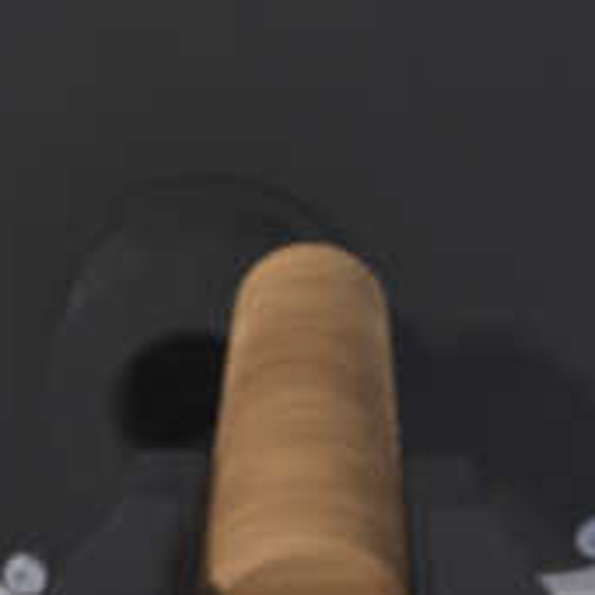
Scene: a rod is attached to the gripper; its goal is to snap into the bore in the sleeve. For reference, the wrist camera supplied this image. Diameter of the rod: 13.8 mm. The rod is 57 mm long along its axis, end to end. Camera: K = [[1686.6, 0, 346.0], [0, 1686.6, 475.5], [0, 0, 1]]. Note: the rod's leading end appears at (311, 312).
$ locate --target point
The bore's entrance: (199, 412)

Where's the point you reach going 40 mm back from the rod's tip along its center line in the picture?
(306, 514)
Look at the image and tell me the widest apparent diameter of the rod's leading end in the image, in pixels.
128 px
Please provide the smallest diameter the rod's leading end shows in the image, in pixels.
119 px
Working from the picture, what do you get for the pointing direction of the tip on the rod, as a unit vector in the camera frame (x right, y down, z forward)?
[-0.01, -0.44, 0.90]
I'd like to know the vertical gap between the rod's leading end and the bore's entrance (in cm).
0.34 cm
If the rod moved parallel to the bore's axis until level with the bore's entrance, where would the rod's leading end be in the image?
(311, 299)
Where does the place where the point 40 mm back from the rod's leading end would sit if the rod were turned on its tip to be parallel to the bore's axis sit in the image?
(305, 517)
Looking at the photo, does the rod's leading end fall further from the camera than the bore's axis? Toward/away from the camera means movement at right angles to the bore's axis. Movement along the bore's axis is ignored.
no
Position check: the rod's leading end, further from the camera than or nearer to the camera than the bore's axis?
nearer
